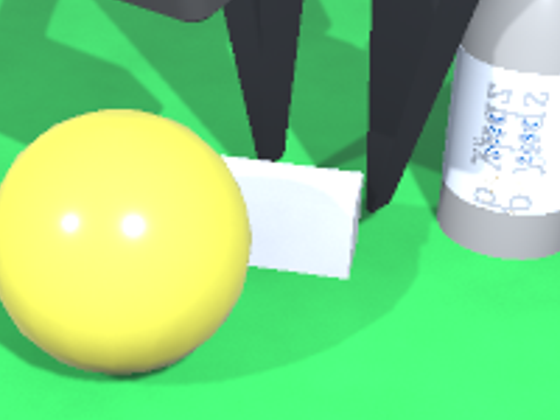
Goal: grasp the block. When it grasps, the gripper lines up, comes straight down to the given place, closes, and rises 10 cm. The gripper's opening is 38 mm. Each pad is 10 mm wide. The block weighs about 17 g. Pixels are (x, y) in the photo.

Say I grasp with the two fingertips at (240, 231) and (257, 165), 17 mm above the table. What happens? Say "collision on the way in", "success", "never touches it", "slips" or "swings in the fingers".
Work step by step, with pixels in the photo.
Way in: clear.
The fingers overlap it by 5 mm from their tips.
Width at the pads: 20 mm
Once gripped, the pads press on it head-on.
Weight: about 17 g
Center of mass: (283, 216), 10 mm horizontally from the middle of where it's gripped
The pads can hold that.
Answer: success
